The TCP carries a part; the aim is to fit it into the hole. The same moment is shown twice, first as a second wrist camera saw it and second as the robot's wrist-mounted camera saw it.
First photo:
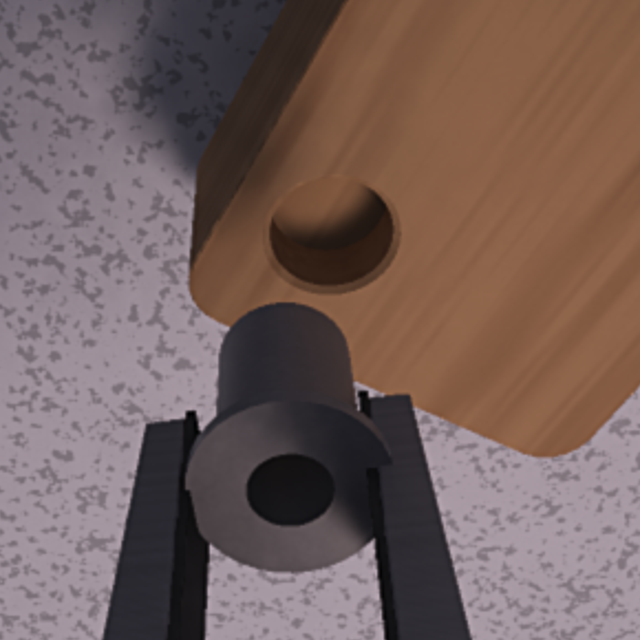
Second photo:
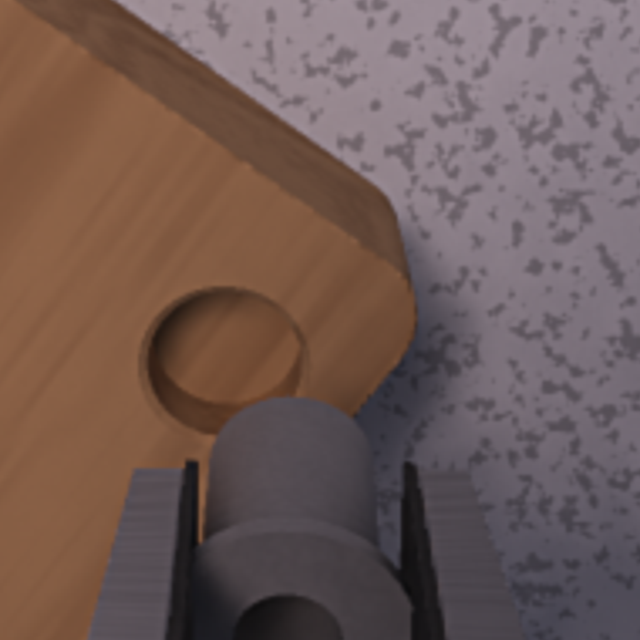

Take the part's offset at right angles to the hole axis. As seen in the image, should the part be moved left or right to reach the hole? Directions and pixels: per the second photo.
Left

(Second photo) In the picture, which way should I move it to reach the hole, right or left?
left

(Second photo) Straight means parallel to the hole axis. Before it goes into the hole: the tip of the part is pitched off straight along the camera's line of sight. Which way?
Toward the lens

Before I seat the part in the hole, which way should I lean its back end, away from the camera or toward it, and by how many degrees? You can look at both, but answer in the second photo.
Toward the camera, by 7 degrees.
